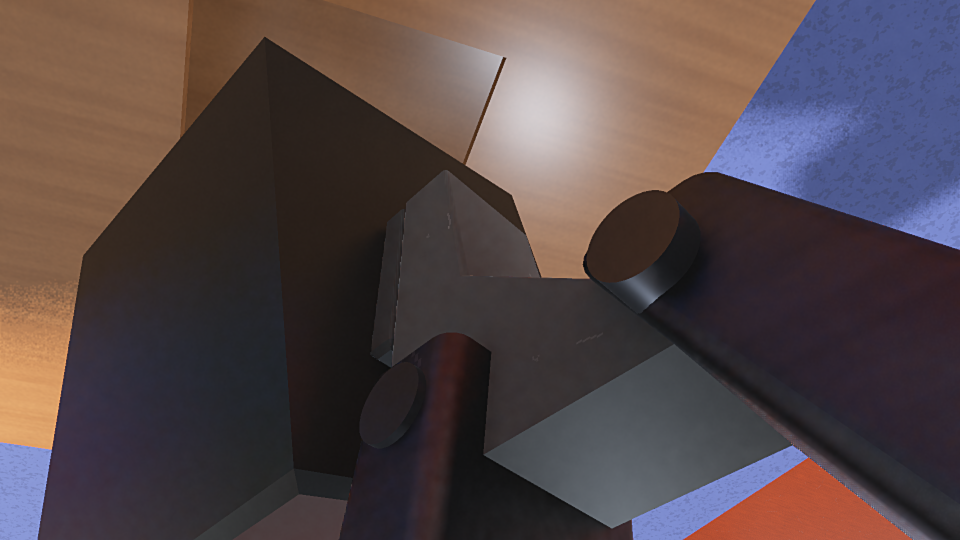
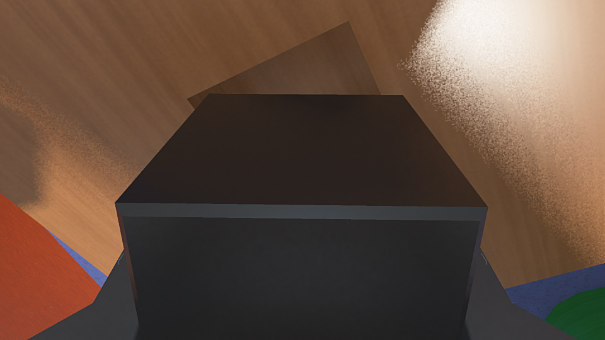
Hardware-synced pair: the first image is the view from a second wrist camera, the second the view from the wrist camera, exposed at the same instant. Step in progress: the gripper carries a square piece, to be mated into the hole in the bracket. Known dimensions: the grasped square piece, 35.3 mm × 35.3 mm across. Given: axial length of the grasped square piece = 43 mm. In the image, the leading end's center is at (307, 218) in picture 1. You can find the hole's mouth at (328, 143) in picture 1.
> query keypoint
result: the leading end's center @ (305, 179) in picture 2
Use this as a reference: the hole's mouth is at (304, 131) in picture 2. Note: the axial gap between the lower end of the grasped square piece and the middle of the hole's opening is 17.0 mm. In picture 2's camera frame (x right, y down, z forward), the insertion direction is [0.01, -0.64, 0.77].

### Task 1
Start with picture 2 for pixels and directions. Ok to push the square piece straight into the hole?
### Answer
Not yet. Swing the square piece's rear end 15.1 degrees farther from the camera, pivoting on its leading end. Turn it 26.9 degrees counterclockwise, as seen from its rear end. Then push it straight in.
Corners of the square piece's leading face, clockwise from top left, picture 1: (267, 43), (499, 191), (333, 328), (96, 247)
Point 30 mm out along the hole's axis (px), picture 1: (291, 292)
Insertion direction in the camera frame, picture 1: [-0.04, -0.66, 0.75]
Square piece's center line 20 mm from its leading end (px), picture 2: (303, 234)
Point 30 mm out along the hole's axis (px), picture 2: (303, 227)
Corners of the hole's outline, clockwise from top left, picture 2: (186, 98), (348, 20), (410, 160), (272, 210)
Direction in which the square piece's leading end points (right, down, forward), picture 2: [0.02, -0.41, 0.91]
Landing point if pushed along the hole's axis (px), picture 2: (305, 131)
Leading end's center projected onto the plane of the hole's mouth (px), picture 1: (326, 143)
